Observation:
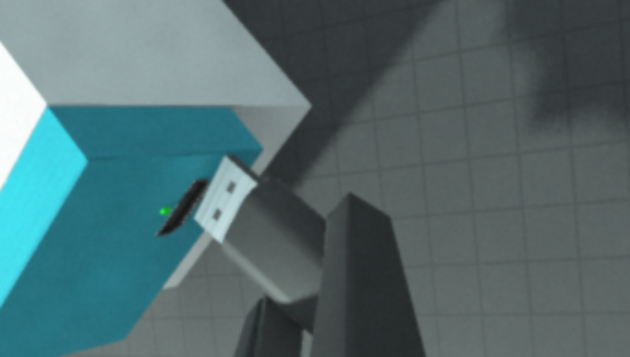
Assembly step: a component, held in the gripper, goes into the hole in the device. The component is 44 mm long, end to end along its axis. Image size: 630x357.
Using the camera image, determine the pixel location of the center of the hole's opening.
[185, 207]
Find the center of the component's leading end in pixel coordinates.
[216, 185]
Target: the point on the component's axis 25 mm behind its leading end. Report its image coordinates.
[311, 271]
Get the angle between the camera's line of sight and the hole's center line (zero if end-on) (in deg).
65°
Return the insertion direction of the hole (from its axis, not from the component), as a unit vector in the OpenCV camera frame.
[-0.59, -0.76, 0.27]
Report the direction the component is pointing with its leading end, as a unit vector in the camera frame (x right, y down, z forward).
[-0.69, -0.64, 0.33]
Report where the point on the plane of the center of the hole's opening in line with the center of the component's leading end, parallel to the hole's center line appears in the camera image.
[208, 176]
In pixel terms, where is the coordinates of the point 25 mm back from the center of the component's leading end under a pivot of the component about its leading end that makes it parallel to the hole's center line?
[297, 288]
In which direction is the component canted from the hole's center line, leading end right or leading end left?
left
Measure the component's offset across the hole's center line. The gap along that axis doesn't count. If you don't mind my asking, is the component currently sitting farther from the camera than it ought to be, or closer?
closer
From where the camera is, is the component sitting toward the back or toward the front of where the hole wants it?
front
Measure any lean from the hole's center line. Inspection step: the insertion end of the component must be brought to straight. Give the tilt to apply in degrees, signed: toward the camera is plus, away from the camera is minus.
4°
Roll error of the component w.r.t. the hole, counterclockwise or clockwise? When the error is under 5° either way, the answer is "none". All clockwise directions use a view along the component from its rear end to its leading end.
none
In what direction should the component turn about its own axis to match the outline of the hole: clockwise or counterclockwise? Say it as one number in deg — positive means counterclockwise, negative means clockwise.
0
